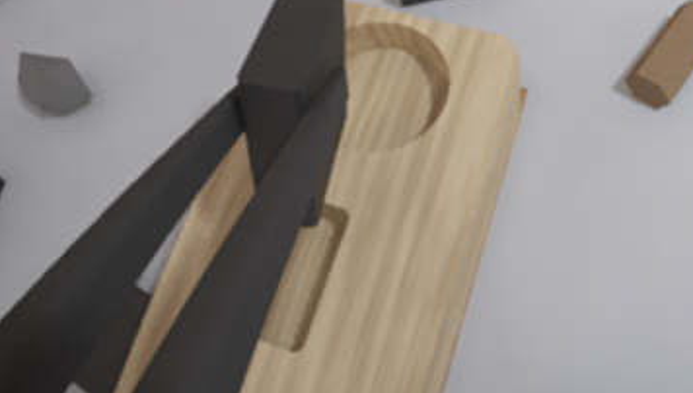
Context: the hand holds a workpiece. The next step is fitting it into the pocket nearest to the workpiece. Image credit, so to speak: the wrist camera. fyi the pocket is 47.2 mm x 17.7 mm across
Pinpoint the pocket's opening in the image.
[299, 272]
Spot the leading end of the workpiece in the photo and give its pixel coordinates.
[305, 161]
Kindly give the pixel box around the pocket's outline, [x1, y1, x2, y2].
[245, 194, 352, 355]
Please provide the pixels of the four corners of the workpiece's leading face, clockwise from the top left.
[297, 103], [348, 110], [317, 229], [256, 219]
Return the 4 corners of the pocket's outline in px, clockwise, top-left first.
[300, 194], [352, 211], [300, 355], [245, 334]
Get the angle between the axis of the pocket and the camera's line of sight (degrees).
23
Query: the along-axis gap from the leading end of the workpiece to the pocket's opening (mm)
34.7
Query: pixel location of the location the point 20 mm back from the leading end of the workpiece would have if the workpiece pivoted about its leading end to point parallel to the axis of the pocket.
[285, 124]
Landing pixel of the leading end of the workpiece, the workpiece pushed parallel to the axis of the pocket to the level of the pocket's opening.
[335, 210]
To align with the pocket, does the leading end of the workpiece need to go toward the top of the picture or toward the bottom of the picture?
down
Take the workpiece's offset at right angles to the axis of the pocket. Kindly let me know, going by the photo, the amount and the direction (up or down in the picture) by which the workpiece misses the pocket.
Up, 21.0 mm
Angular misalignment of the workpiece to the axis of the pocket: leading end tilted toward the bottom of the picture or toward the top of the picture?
down
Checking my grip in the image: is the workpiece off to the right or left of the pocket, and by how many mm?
Right, 7.5 mm
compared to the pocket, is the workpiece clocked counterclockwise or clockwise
counterclockwise
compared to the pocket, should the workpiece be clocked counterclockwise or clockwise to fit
clockwise
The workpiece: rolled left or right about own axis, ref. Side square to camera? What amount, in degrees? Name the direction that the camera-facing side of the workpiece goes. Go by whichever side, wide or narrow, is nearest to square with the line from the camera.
17° left
